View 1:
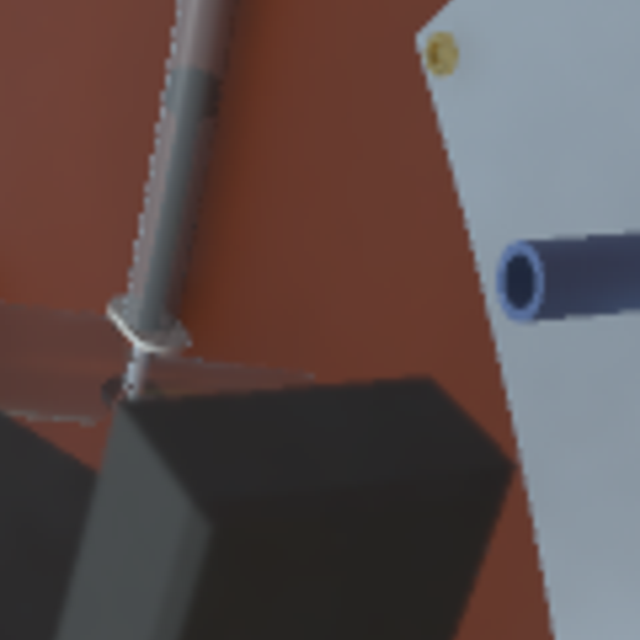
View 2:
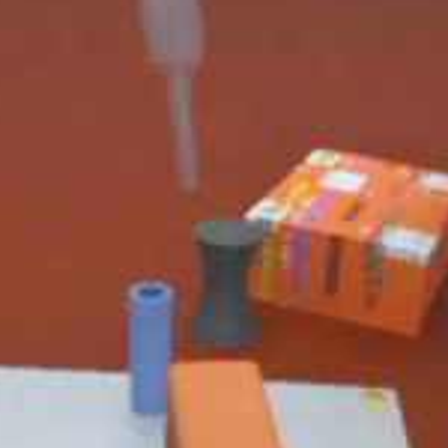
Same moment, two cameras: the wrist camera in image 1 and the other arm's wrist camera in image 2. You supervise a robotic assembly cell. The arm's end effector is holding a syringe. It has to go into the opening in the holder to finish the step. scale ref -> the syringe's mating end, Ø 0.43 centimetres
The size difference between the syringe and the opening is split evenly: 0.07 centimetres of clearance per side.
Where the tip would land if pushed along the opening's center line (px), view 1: [503, 371]
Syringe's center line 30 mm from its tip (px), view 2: [171, 24]

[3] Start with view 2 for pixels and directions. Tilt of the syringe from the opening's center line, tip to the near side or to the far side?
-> Near side
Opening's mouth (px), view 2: [150, 292]
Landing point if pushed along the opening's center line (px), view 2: [185, 307]
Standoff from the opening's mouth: 25.2 mm
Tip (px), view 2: [189, 186]
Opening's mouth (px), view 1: [519, 281]
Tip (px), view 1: [306, 389]

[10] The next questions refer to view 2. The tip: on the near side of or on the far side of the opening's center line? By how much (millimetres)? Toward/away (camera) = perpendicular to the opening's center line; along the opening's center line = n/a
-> Near side, 6.5 mm
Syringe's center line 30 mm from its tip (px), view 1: [38, 362]
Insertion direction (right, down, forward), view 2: [0.00, 0.81, 0.58]
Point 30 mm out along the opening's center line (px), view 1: [279, 299]
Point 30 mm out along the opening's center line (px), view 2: [152, 149]

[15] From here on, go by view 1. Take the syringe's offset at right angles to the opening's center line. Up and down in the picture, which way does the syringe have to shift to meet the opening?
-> Up
